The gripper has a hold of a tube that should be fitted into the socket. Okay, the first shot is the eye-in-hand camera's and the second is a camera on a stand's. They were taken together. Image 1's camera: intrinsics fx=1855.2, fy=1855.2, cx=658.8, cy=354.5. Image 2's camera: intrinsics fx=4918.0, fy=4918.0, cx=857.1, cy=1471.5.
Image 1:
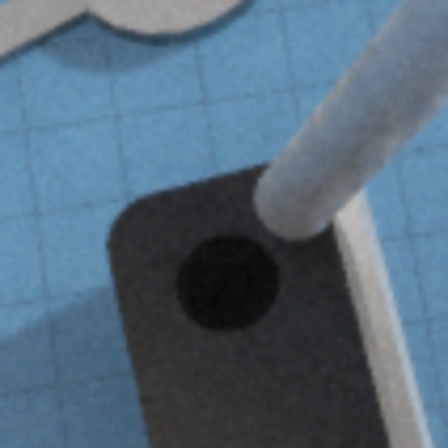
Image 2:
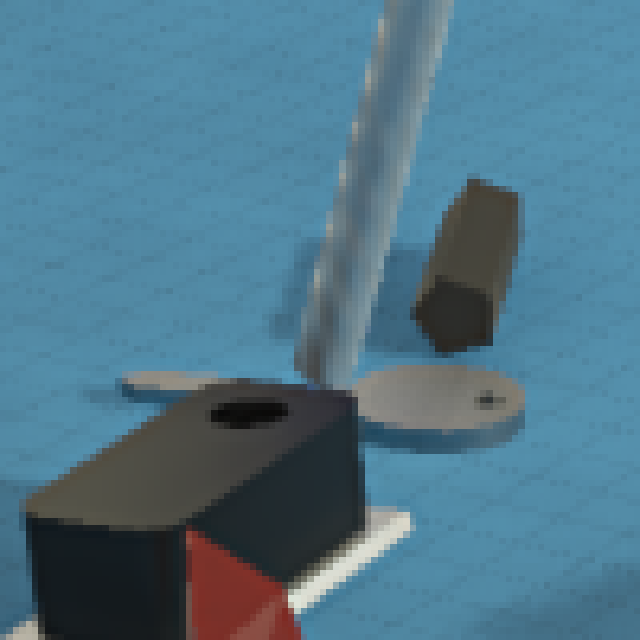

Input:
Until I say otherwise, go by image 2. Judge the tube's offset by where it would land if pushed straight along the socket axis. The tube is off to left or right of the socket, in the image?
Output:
Right

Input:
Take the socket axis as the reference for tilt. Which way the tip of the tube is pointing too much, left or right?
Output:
It points too much to the left.

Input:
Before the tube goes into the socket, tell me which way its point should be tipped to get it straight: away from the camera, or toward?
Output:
Toward

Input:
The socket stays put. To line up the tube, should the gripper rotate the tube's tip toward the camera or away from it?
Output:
Rotate the tip 20.1° toward the camera.

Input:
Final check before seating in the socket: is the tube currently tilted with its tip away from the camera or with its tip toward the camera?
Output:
It is tilted with its tip 20.1° away from the camera.
